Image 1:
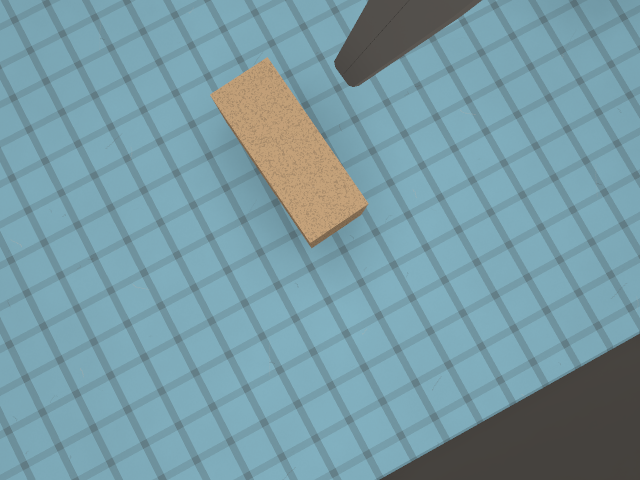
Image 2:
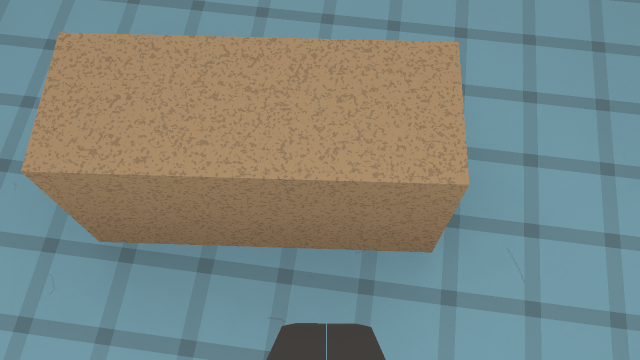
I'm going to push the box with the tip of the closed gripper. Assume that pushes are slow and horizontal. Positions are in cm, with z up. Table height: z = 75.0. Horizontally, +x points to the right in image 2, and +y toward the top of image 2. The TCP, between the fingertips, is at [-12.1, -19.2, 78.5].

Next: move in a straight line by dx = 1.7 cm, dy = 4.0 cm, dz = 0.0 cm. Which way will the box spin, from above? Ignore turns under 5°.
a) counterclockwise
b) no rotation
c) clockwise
a

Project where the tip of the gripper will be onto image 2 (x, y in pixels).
[408, 135]

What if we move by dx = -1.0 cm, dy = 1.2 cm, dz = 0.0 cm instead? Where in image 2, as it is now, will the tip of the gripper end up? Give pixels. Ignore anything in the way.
[272, 269]

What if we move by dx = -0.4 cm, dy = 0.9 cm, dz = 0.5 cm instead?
[304, 278]

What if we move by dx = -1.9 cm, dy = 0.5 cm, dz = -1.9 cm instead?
[238, 325]
